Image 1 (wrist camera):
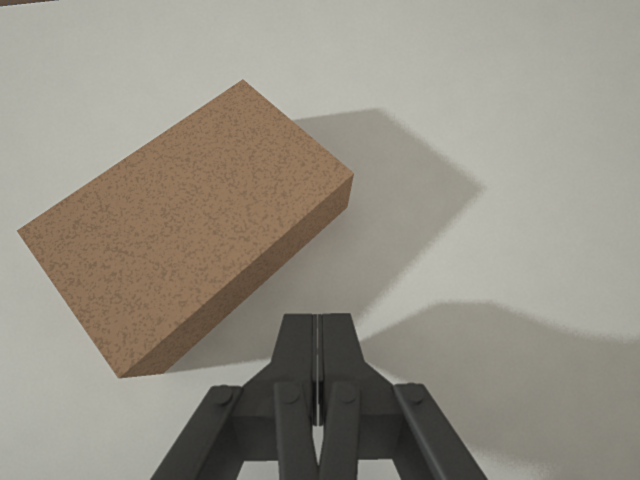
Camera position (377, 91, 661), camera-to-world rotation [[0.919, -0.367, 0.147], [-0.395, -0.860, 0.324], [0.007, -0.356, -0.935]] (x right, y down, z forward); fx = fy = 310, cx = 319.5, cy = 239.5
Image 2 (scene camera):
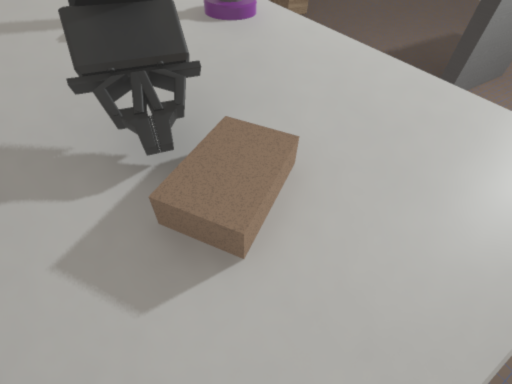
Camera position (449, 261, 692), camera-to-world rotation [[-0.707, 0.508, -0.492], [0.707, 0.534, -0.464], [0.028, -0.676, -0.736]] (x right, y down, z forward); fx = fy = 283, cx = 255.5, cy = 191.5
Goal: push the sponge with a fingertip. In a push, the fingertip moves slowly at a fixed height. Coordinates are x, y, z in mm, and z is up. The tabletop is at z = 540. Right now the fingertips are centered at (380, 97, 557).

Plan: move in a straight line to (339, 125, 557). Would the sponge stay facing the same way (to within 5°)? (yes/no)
no

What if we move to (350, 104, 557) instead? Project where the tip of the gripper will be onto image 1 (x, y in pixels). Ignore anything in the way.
(220, 354)
